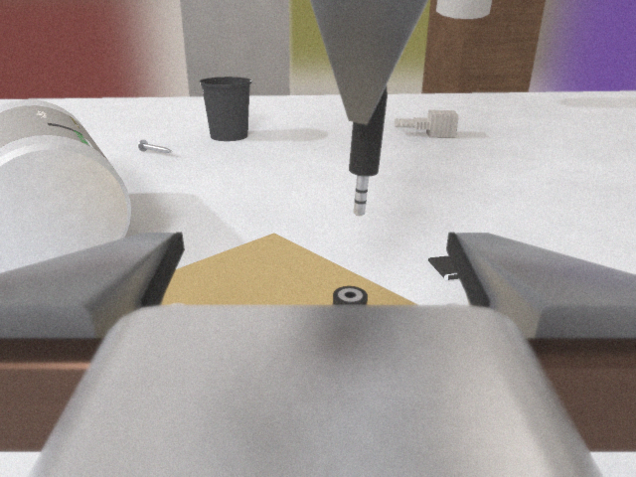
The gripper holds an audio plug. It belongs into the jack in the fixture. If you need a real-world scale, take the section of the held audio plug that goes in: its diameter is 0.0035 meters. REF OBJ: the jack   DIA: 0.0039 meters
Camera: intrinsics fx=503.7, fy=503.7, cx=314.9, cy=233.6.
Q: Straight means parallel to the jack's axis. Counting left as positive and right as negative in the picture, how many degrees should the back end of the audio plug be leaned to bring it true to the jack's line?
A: 3°

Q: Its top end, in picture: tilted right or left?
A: right

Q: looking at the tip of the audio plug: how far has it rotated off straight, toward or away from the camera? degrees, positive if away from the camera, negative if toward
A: +4°

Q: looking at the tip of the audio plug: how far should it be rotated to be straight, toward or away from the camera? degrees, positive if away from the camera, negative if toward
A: -4°

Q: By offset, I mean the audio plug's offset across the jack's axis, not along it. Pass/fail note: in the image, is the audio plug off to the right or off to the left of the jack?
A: Off to the right

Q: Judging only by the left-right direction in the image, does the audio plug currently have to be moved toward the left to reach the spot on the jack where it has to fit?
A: Yes

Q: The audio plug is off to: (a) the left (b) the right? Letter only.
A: b
